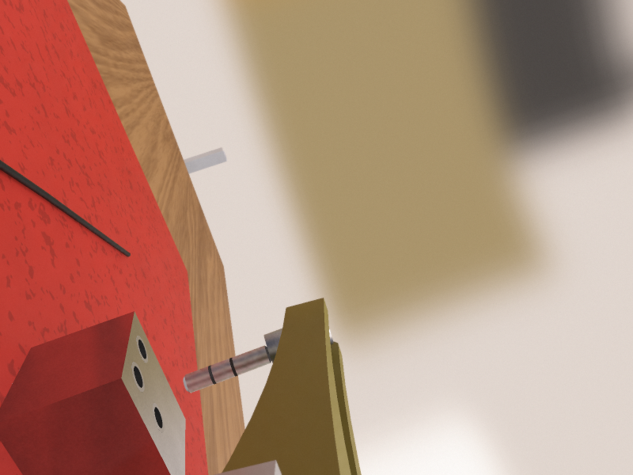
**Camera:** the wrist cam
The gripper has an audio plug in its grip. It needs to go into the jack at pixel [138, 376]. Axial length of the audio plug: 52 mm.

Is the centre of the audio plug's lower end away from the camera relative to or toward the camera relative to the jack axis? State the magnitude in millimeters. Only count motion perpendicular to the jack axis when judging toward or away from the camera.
14.7 mm away
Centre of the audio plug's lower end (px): (185, 384)
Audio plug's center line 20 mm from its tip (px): (242, 363)
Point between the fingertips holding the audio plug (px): (314, 329)
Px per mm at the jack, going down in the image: 3.3
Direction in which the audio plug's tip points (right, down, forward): [-0.94, 0.33, -0.10]
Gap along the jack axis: 9.9 mm
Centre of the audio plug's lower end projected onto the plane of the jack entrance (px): (156, 395)
